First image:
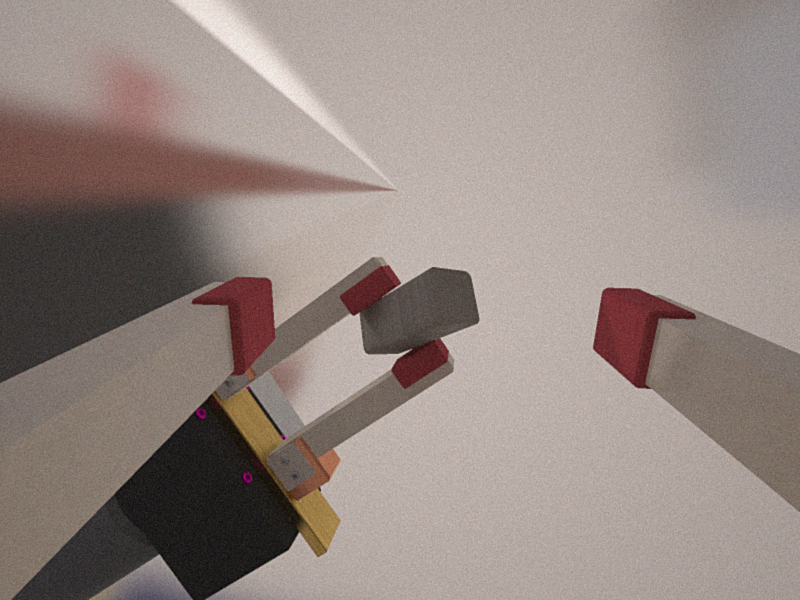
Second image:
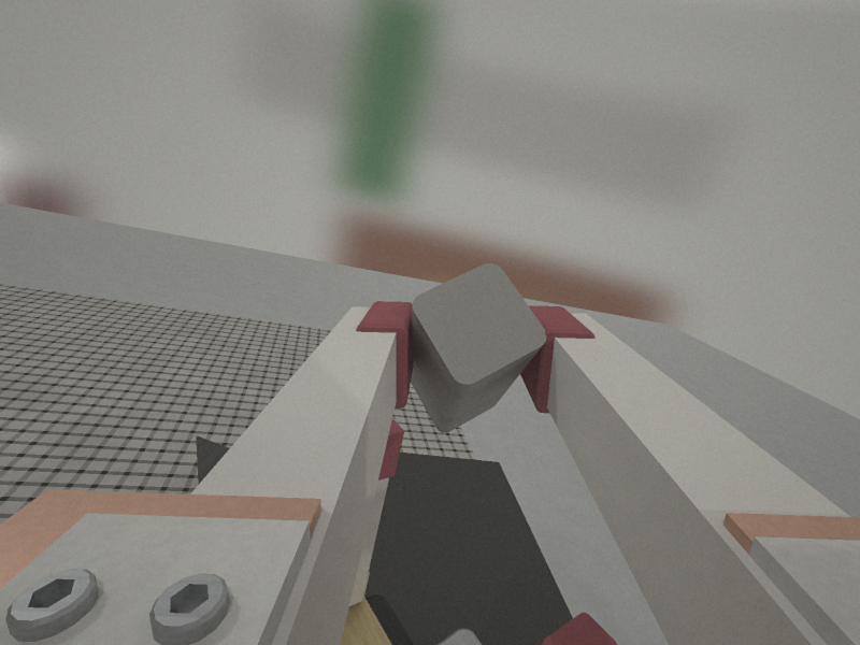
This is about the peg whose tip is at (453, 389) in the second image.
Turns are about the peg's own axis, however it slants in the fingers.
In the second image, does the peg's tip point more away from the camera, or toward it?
away

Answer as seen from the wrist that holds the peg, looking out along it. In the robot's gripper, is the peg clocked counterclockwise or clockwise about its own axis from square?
counterclockwise

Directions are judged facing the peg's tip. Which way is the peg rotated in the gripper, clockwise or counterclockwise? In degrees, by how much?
clockwise, 31°

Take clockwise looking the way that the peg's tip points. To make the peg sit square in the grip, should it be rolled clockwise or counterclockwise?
clockwise
